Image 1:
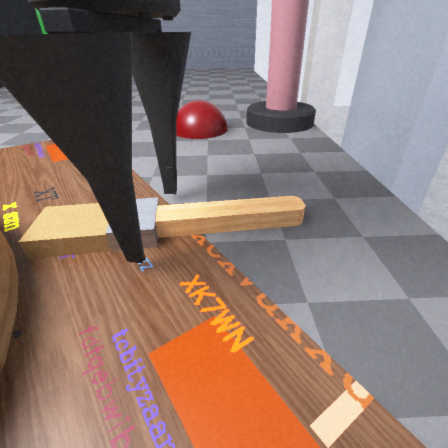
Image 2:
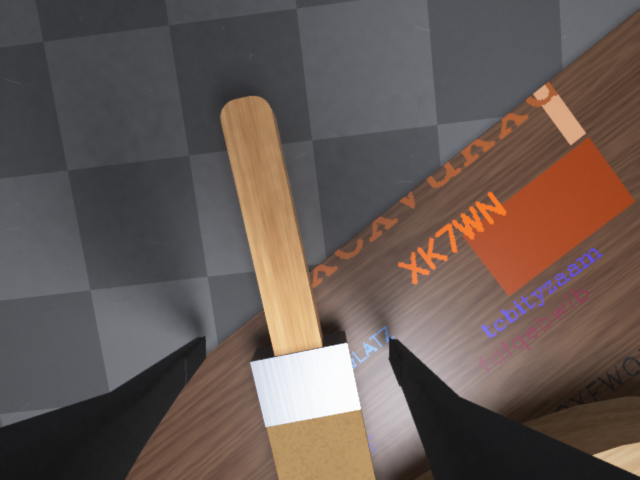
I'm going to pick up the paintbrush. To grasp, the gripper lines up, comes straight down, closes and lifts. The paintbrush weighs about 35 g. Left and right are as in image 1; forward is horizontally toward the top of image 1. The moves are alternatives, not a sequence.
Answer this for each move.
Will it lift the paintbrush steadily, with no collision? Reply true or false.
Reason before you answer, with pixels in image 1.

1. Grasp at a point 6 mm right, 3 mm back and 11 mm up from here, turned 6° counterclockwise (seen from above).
Open fingertips: [171, 182] and [152, 246]
Their height above the table: 16 mm
Way in: clear.
Between the pads: nothing. They close 3 mm short of it.
Answer: false

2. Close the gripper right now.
Open fingertips: [137, 259] and [170, 194]
Their height above the table: 5 mm
Way in: clear.
The fingers overlap it by 8 mm from their tips.
Width at the pads: 37 mm
Once gripped, the pads press on it about 5° from head-on.
Weight: about 35 g
Center of mass: [156, 221], 2 mm horizontally from the middle of where it's gripped
The pads can hold that.
Answer: true
